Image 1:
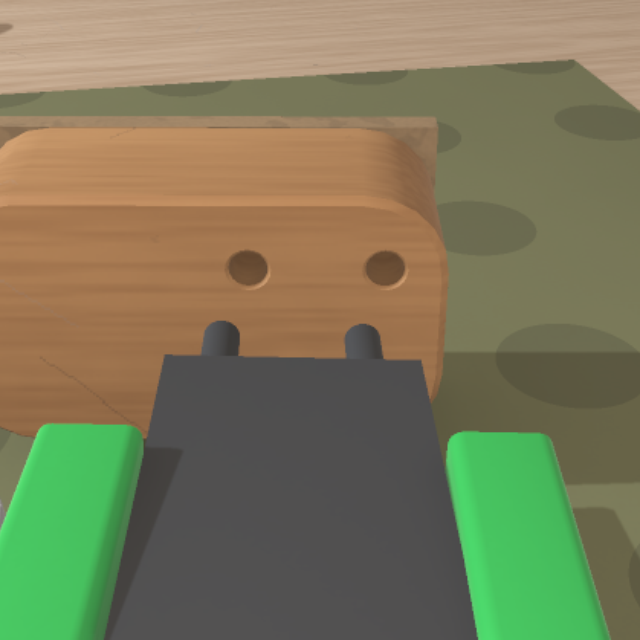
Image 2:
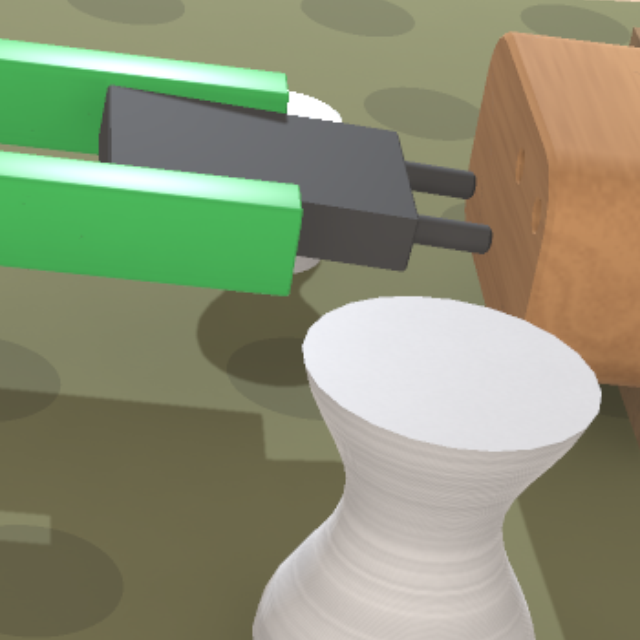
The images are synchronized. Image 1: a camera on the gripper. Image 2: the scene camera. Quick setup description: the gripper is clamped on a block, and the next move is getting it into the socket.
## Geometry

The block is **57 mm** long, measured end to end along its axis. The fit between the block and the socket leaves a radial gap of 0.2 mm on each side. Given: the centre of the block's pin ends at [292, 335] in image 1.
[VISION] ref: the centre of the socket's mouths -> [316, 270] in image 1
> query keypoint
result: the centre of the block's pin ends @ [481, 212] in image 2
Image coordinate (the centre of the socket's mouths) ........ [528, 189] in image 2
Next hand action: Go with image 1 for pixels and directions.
Tilt the block's back end 3 degrees away from the camera, pivoting on its tip. Turn it 2 degrees counterclockwise, as seen from its back end. Shift the block 2.7 mm right and 6.0 mm towards the camera. Then guide it straight in.

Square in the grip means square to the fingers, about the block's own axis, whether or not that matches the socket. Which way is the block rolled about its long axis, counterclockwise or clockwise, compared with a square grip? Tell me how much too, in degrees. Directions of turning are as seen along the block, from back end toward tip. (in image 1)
clockwise, 1 degree
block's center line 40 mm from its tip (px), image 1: [292, 560]
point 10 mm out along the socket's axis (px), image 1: [316, 312]
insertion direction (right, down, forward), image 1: [0.00, -0.47, 0.88]
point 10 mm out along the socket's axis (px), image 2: [462, 182]
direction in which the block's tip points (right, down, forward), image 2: [0.97, 0.12, 0.21]
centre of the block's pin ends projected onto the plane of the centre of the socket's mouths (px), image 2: [517, 216]
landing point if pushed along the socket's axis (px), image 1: [293, 311]

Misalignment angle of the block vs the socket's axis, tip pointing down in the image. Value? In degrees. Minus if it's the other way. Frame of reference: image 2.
2

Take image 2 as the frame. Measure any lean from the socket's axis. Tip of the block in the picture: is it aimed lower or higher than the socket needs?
lower

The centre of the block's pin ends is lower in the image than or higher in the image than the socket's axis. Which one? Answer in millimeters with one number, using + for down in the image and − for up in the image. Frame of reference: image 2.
4.2

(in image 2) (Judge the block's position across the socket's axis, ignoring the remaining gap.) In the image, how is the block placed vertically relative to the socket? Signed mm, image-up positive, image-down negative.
-4.2 mm
